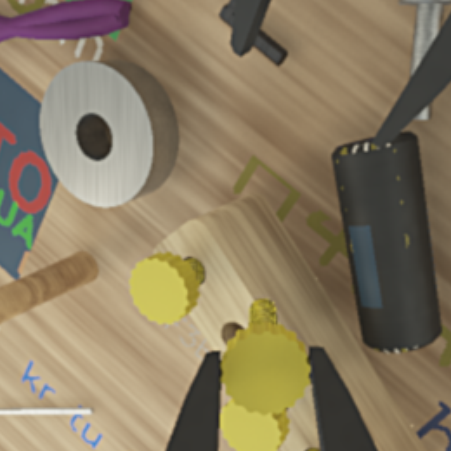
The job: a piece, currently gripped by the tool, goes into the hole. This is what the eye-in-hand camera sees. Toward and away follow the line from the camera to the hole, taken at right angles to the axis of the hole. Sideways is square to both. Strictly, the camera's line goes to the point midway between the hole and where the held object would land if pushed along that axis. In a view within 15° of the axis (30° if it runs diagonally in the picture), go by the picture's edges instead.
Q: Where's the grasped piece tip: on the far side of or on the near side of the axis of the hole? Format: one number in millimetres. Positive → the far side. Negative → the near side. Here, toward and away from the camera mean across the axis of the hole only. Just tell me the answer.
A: -15
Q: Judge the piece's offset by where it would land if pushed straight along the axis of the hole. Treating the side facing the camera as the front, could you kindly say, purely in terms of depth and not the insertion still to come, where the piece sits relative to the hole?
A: In front of it
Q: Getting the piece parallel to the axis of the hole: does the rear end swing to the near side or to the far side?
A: Far side
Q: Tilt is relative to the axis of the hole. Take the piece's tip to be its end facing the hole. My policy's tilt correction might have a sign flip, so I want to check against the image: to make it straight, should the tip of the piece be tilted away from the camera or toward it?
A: The tip should be tilted toward the camera.
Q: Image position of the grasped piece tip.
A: (262,310)
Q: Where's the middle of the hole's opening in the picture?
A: (234,336)
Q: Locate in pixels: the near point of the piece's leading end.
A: (272,301)
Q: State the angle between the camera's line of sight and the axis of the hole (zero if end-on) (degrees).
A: 36°
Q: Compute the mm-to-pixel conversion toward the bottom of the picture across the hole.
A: 3.3
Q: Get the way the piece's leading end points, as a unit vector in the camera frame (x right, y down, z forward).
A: [0.03, -0.33, 0.94]
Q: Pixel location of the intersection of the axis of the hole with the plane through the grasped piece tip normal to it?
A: (229,339)
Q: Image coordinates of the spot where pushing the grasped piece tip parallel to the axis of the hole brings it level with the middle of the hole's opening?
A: (267,307)
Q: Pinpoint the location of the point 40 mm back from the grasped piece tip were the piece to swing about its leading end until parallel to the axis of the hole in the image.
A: (190,371)
